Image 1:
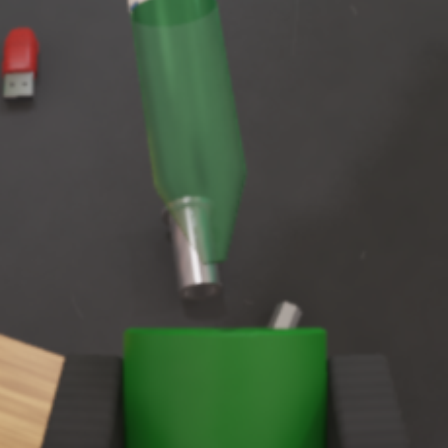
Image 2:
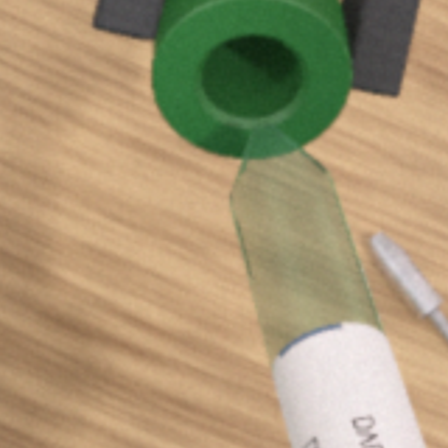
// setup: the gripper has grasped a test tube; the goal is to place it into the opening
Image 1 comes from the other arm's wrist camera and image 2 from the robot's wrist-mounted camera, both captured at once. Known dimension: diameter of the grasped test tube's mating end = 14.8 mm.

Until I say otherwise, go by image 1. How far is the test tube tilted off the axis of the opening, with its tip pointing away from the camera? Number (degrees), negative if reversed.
-2

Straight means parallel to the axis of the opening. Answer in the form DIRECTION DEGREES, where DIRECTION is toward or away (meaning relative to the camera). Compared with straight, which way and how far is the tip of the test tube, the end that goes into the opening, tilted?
toward 2

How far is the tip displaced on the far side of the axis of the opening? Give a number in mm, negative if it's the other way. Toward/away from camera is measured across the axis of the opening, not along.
1.0

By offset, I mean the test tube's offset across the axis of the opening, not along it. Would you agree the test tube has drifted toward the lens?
No

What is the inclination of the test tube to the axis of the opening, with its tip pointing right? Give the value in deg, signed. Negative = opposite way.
9

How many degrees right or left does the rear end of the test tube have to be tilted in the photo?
9° right.

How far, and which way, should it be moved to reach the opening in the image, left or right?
1.7 mm right
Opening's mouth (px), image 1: [225, 330]
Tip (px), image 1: [214, 262]
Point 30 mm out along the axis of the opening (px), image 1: [225, 140]
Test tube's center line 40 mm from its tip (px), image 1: [176, 26]
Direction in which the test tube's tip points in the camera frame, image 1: [0.16, 0.92, -0.34]
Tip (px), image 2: [263, 131]
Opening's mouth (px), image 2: [252, 82]
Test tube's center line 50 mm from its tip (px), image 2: [345, 406]
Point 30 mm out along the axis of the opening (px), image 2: [260, 210]
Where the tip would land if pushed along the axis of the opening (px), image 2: [260, 89]
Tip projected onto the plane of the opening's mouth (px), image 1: [214, 329]

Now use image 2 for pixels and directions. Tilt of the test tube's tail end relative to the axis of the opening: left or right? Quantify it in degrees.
Right, 8°

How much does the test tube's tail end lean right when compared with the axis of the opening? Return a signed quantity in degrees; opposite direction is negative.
8
